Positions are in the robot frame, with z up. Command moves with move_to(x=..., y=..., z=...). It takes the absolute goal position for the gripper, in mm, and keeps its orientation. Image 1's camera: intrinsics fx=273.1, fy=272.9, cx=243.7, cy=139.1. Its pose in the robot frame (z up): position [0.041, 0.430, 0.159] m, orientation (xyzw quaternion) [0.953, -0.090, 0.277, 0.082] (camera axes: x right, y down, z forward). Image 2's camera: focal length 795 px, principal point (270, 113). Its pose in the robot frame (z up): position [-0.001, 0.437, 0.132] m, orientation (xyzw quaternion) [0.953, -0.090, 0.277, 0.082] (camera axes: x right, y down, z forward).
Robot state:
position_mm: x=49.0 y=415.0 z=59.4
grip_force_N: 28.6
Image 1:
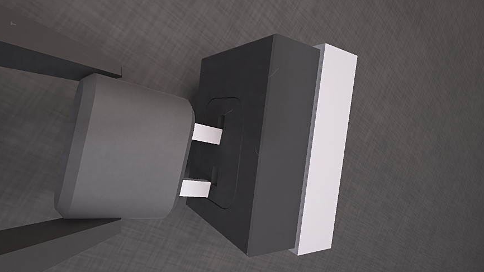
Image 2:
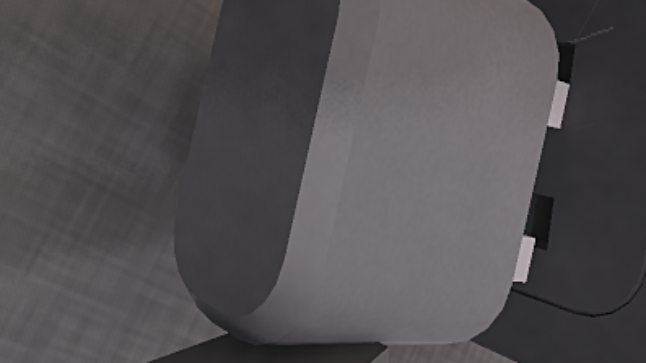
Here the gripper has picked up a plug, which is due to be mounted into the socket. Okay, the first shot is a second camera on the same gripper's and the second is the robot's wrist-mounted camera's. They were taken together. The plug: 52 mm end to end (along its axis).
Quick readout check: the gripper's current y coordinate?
415.0
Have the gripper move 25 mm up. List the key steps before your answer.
Now at x=49.0 y=415.0 z=59.4
Move by x=0.0 y=0.0 z=25.0
x: 49.0 + 0.0 = 49.0
y: 415.0 + 0.0 = 415.0
z: 59.4 + 25.0 = 84.4
Answer: move_to(x=49.0, y=415.0, z=84.4)
